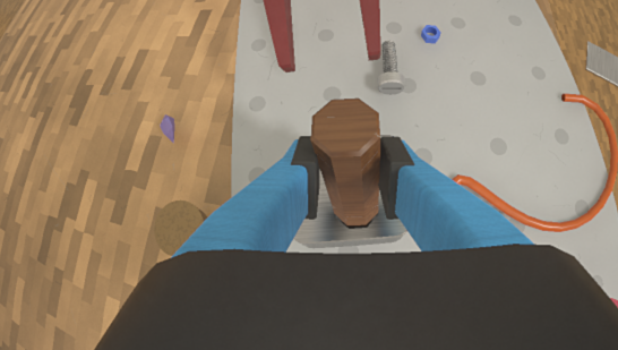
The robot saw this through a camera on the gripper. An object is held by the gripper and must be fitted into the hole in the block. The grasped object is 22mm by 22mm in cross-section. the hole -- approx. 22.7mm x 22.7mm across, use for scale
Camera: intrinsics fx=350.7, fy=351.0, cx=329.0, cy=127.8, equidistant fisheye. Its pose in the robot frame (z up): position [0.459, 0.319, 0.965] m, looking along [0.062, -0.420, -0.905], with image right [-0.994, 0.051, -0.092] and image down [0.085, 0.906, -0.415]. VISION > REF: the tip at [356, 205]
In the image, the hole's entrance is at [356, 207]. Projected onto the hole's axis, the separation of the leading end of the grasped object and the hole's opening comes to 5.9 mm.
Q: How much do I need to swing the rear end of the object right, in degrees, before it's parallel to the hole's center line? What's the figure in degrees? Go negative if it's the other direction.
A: +1
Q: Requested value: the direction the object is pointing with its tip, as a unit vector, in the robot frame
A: [-0.02, 0.13, -0.99]
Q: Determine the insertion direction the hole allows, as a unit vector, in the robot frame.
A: [0.00, 0.00, -1.00]
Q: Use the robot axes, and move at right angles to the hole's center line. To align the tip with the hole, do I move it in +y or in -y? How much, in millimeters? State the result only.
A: 0.3 mm -y
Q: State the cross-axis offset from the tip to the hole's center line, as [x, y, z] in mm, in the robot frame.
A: [0.0, -0.3, 0.0]
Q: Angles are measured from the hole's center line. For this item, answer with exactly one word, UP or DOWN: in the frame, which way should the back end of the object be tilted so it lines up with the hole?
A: DOWN
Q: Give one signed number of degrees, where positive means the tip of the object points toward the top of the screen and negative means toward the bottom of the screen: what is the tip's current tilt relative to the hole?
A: -8
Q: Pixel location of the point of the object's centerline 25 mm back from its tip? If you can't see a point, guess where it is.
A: [353, 186]
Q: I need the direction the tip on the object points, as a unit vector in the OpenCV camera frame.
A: [0.11, 0.53, 0.84]
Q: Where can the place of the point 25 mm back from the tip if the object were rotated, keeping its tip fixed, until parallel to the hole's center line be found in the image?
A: [355, 193]
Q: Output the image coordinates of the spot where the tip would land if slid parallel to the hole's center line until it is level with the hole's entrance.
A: [356, 207]
